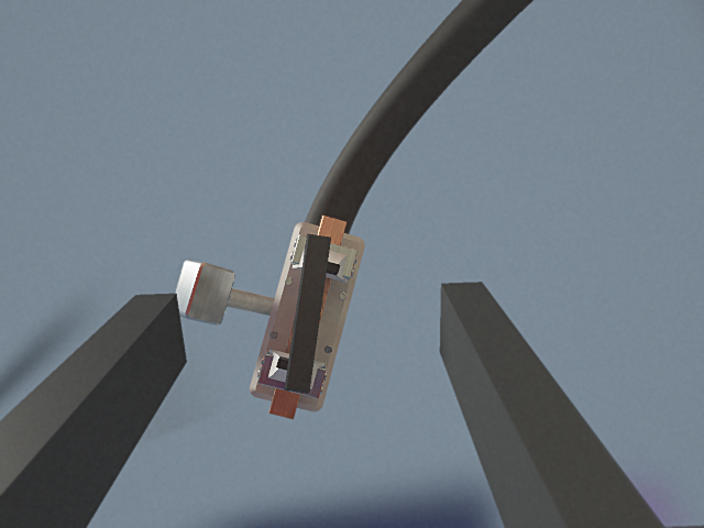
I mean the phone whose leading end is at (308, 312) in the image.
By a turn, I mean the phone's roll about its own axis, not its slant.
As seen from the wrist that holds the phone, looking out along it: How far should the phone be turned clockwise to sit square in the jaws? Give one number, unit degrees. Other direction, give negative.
-7
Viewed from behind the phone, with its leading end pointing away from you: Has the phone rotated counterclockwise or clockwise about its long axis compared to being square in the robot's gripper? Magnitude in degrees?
Clockwise, 7 degrees
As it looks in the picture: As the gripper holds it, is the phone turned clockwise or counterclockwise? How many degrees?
Counterclockwise, 7 degrees
